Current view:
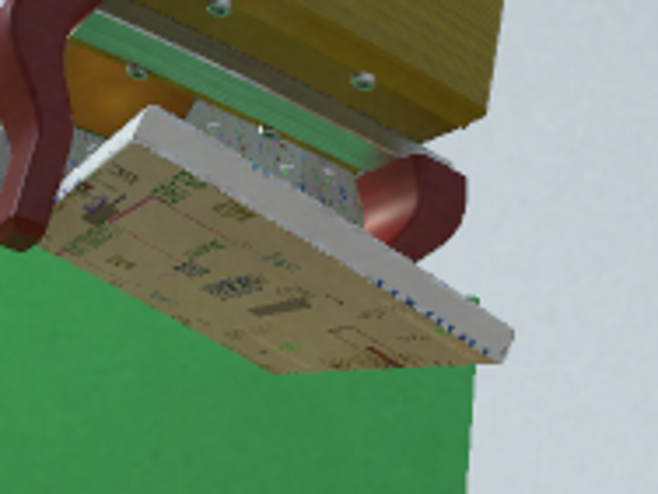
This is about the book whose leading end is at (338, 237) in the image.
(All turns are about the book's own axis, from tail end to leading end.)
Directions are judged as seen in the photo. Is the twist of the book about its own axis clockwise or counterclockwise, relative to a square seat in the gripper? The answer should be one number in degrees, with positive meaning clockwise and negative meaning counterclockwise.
9
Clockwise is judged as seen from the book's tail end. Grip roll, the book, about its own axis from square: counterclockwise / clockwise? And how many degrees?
9° counterclockwise
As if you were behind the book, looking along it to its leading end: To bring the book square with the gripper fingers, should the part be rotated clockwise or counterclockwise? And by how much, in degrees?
9° clockwise
